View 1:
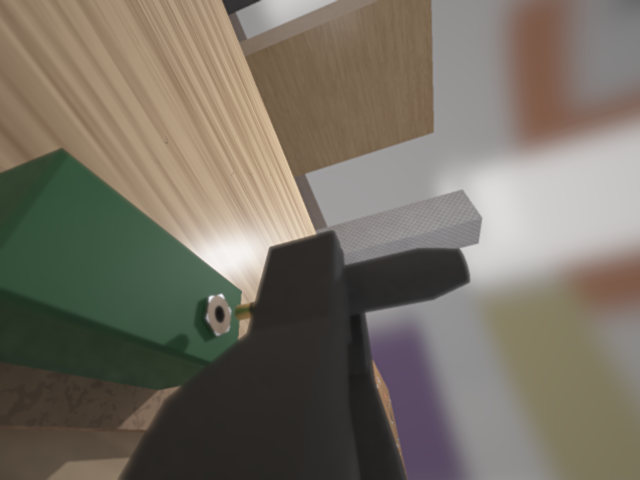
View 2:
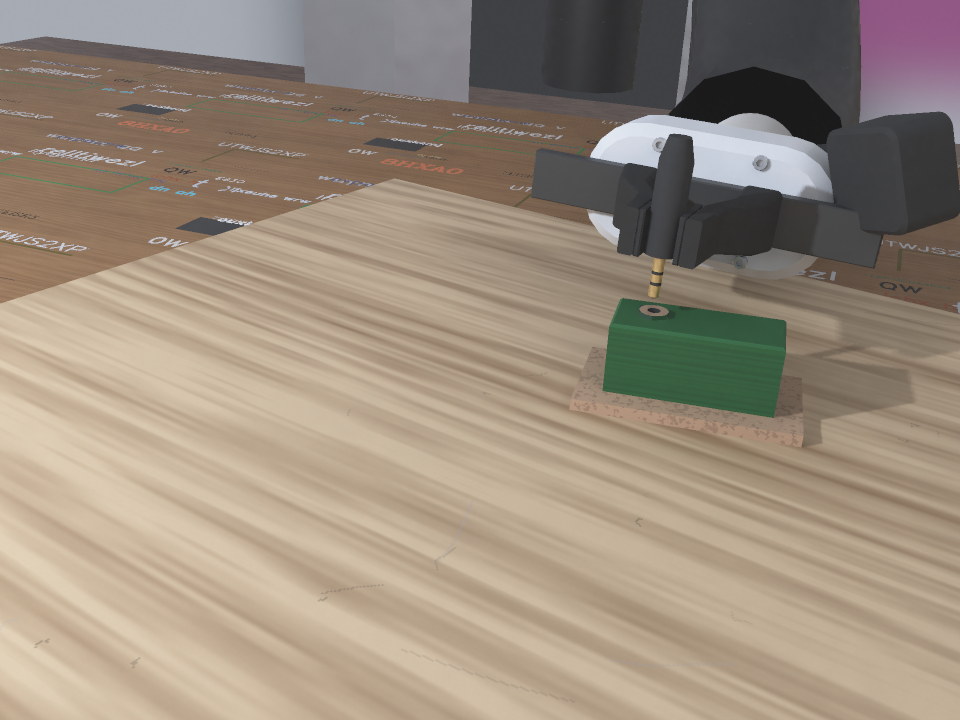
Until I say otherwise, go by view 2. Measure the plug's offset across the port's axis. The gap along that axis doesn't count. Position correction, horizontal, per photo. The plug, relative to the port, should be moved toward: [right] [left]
Right

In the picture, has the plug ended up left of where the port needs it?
Yes

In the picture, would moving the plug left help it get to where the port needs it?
No

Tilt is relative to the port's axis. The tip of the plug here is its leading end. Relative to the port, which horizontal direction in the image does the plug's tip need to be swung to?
Right

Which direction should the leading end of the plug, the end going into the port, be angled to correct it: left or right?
right

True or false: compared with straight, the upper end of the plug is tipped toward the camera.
False
